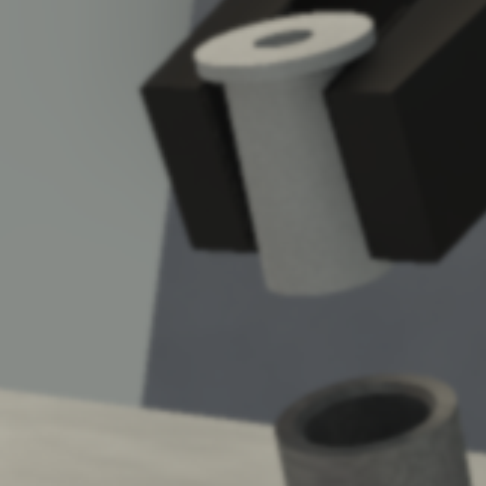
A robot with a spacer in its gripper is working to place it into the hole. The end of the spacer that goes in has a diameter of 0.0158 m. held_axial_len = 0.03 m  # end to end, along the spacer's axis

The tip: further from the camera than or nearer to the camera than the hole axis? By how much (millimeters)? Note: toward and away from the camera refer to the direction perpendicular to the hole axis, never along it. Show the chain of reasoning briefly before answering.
Tip at (330, 272), hole at (365, 413)
Gap along the axis ≈ 18.5 mm
Pushed straight in, it lands at (356, 408)
Its miss has a component of 7.3 px further from the camera
Scale that way ≈ 3.29 px/mm
Offset = 7.3 / 3.29 = 2.2 mm
Answer: 2.2 mm further
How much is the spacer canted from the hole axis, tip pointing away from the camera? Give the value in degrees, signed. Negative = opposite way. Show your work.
If it were straight, the spacer would be seen about 69° from end-on
It's seen about 72° from end-on
Its rear end leans 72 - 69 = 3° further from the camera, so its tip points nearer to the camera
Answer: -3
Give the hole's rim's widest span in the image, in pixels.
129
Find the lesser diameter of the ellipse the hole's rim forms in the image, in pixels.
53
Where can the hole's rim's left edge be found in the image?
(301, 426)
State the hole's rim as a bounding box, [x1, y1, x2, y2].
[301, 385, 428, 443]
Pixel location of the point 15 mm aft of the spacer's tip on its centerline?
(306, 155)
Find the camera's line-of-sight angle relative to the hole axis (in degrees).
66
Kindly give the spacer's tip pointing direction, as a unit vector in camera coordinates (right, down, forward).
[0.16, 0.92, 0.37]
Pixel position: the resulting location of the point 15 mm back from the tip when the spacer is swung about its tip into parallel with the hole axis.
(307, 157)
